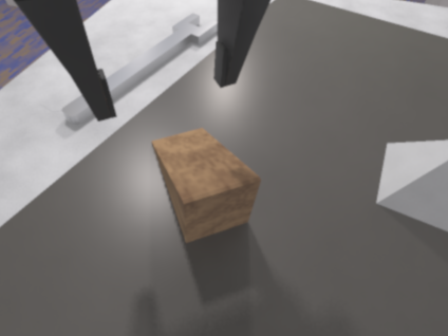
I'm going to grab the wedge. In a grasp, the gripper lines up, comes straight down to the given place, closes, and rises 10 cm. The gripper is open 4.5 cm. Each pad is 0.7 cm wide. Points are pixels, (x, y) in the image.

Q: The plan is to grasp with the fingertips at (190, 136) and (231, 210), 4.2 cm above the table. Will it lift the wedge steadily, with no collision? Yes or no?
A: No
